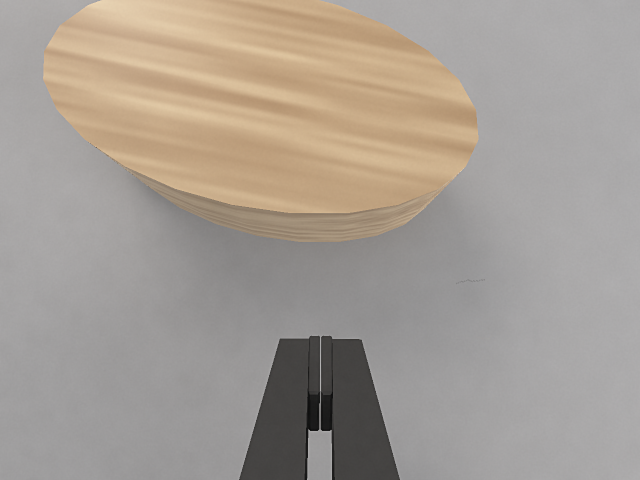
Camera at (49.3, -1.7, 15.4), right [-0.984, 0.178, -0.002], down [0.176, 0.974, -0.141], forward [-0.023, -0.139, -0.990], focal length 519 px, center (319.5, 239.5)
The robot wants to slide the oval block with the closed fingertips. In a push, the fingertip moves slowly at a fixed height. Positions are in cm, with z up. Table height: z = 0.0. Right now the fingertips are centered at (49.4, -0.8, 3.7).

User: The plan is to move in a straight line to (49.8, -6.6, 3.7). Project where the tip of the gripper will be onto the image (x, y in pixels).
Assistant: (262, 111)

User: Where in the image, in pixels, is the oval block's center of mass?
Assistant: (268, 130)

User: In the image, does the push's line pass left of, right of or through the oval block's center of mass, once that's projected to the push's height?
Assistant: Through it

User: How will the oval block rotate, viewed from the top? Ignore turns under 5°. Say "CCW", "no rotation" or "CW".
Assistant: no rotation

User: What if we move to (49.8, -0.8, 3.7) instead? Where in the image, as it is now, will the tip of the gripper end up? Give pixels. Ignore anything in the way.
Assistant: (305, 357)

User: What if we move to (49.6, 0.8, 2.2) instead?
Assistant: (327, 419)

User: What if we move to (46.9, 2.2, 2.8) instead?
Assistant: (450, 465)

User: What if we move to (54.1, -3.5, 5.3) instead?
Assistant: (60, 267)

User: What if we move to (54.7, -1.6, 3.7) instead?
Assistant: (80, 362)
